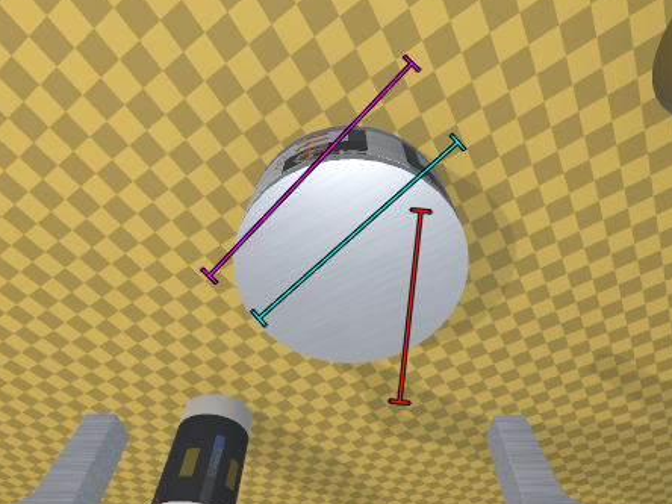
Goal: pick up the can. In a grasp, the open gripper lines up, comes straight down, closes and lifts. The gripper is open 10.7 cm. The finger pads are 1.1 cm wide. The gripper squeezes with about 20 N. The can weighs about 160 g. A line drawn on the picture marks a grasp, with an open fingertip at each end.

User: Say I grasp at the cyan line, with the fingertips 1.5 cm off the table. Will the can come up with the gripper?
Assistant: Yes
